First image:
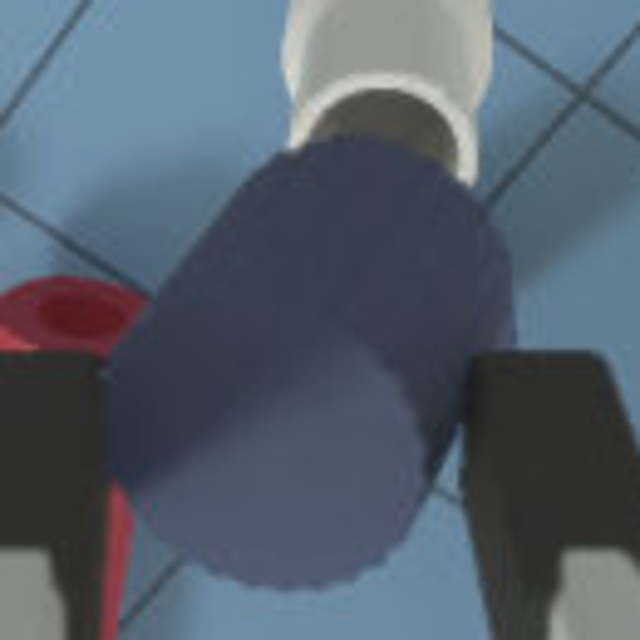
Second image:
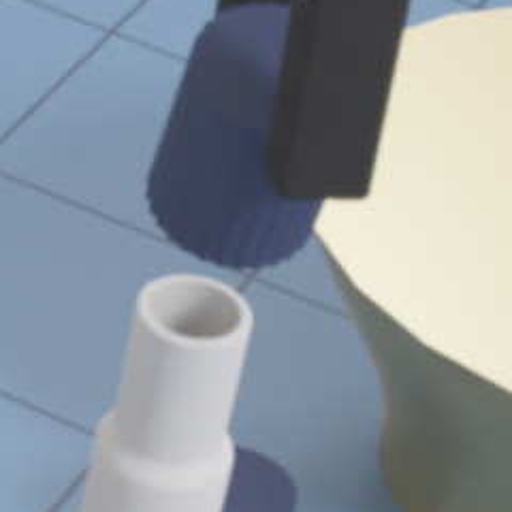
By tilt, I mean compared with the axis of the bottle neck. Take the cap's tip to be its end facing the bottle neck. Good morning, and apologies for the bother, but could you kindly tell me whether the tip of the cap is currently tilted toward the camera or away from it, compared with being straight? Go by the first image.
Toward

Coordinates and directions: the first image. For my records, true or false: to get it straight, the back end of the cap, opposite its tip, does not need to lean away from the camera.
True

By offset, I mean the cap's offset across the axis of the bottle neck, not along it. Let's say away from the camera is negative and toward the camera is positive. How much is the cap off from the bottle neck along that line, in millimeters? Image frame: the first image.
-1 mm

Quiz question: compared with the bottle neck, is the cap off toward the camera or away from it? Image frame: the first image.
Away from it

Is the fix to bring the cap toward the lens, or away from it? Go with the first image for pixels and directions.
Toward the lens, 1 mm.

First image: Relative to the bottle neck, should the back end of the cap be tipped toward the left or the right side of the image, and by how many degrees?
Toward the right side, 14 degrees

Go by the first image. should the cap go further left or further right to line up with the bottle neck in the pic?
further right

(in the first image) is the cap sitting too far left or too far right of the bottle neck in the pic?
too far left

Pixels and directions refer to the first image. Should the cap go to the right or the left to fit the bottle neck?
It should go to the right.
